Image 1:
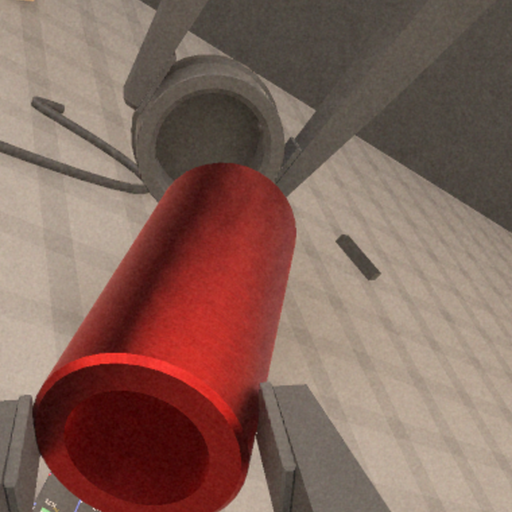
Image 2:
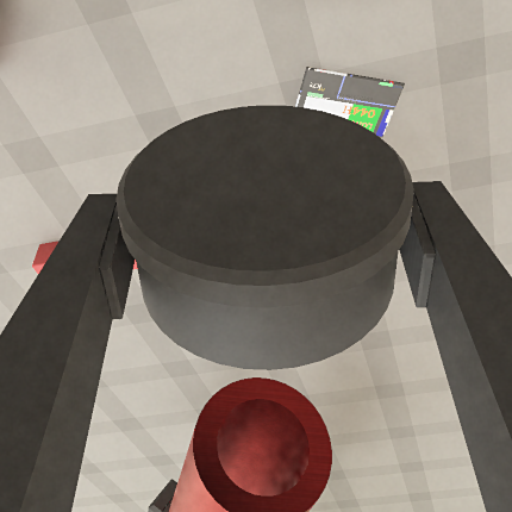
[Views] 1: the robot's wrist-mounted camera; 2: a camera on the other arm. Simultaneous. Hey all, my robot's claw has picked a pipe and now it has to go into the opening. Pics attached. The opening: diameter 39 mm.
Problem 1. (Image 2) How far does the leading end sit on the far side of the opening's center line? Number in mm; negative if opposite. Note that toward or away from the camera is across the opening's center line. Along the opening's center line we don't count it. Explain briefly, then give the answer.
Image 2: leading end at [263, 444], opening at [267, 266]
Image 1: leading end at [224, 232], opening at [210, 152]
Let g be the gap along the axis, d the offset away from image 2's camera, and s the offset to the right in image 2
s ≈ -2.9 mm
In image 2 it looks 47.8 mm out along the axis: 0.72 g - 0.69 d - 0.01 s = 47.8
In image 1 it looks 21.0 mm out along the axis: 0.33 g + 0.54 d + 0.78 s = 21.0
Solving: g = 67.9 mm, d = 1.6 mm
Answer: 1.6
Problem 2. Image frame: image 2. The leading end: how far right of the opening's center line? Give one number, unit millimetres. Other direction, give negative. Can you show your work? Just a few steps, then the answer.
Leading end at [263, 444], opening at [267, 266]
Gap along the axis ≈ 67.8 mm
Pushed straight in, it lands at [253, 260]
Its miss has a component of 13.6 px left
Scale that way ≈ 4.74 px/mm
Offset = 13.6 / 4.74 = 2.9 mm
Answer: -2.9
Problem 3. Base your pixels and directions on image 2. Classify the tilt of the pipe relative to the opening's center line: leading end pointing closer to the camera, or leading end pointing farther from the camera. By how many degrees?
closer, 10°
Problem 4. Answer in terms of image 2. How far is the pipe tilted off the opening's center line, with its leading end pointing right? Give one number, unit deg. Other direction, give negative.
13
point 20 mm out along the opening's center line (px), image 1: [217, 171]
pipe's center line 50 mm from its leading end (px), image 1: [185, 328]
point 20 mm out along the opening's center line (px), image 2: [270, 330]
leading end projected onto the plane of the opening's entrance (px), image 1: [201, 151]
